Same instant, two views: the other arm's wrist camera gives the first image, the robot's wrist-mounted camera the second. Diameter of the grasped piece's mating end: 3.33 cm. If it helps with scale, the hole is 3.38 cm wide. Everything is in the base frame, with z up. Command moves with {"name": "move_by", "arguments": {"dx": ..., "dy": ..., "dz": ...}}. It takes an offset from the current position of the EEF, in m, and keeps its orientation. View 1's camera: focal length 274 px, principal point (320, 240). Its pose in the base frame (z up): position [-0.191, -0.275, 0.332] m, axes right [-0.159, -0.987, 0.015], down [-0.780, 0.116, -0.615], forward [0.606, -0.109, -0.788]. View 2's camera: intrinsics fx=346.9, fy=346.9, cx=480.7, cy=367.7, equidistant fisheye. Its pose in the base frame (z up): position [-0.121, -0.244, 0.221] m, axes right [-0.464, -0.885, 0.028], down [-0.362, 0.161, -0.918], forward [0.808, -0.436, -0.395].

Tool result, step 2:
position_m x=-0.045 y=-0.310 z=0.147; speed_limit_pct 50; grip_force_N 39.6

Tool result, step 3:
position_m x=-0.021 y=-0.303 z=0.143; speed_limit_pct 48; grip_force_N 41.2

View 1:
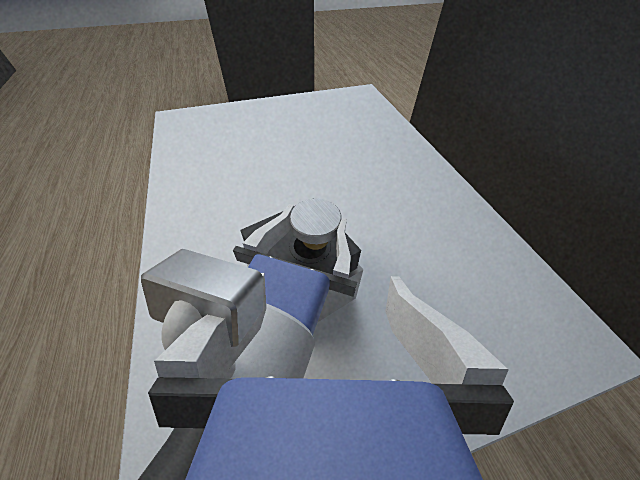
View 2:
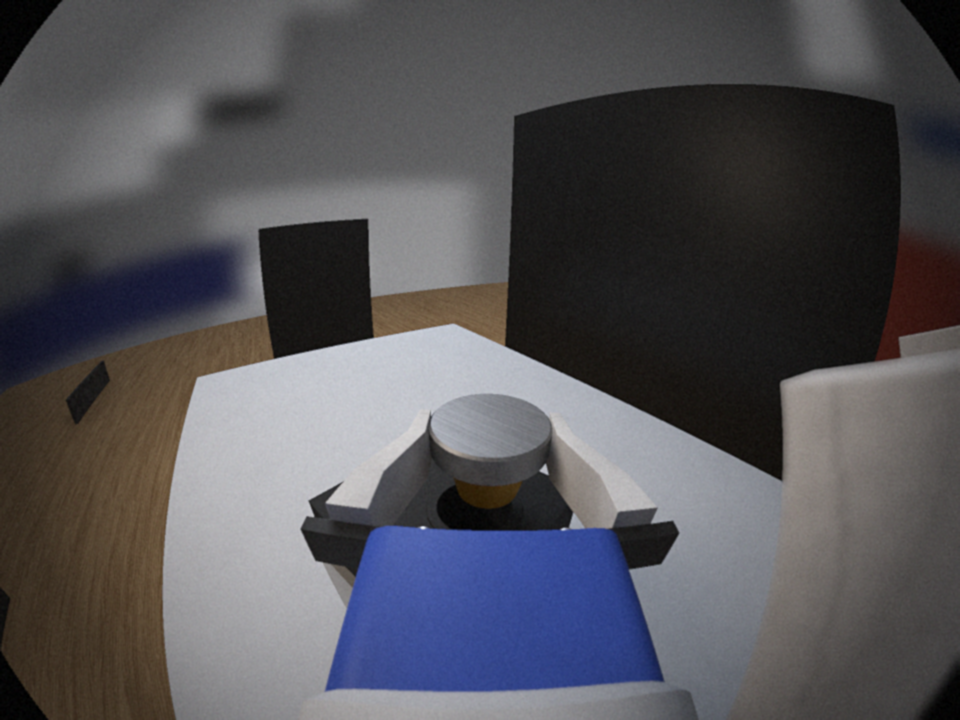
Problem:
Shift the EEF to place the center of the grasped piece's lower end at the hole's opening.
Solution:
{"name": "move_by", "arguments": {"dx": 0.001, "dy": 0.005, "dz": -0.011}}

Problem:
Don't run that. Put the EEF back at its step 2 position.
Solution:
{"name": "move_by", "arguments": {"dx": -0.024, "dy": -0.007, "dz": 0.004}}
